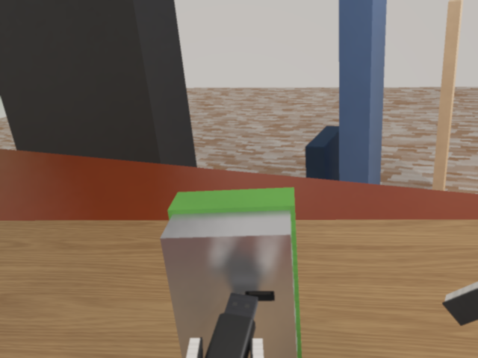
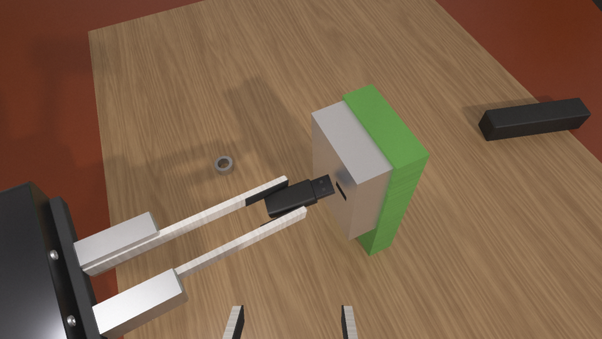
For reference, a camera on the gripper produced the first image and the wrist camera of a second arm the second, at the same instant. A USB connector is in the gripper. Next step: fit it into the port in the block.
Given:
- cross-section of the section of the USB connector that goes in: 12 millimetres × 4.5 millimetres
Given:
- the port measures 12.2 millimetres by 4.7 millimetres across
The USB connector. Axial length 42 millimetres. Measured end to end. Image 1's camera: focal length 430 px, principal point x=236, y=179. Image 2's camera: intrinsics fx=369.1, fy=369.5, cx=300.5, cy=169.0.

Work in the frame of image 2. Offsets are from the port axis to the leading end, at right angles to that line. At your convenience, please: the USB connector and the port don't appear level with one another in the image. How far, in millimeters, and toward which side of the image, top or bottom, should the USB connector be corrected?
Toward the bottom, 6.4 mm

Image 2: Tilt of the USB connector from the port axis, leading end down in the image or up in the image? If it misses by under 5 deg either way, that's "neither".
neither

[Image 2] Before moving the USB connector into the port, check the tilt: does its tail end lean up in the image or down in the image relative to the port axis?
up

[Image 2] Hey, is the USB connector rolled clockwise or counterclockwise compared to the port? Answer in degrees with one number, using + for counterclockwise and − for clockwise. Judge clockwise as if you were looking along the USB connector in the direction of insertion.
-4

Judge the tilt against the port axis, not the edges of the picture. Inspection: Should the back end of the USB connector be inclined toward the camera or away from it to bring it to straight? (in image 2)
The back end should be inclined 16° toward the camera.

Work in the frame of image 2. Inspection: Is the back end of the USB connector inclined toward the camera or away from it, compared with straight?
The back end is inclined 16° away from the camera.

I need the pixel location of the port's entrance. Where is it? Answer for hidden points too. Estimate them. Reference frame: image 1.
x=259, y=296

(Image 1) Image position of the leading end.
x=244, y=297

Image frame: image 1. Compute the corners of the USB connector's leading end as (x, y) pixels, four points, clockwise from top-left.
x=230, y=291, x=258, y=296, x=258, y=303, x=231, y=298

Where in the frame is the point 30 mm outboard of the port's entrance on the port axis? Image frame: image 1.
x=255, y=347

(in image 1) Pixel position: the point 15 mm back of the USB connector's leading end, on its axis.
x=235, y=327

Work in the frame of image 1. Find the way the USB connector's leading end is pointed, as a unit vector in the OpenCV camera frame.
[0.25, -0.58, 0.77]

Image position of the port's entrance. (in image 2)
x=341, y=191

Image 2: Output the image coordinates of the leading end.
x=331, y=183

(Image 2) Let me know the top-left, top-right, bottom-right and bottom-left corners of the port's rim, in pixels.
x=336, y=181, x=346, y=197, x=345, y=200, x=336, y=185

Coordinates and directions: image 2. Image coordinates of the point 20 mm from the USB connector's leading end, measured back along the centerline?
x=301, y=195

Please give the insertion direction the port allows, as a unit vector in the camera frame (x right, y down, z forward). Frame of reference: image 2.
[0.90, -0.38, 0.19]

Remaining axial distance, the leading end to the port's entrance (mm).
2.9 mm

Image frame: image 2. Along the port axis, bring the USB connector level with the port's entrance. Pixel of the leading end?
x=336, y=181

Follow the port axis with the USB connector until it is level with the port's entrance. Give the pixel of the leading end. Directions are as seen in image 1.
x=245, y=293
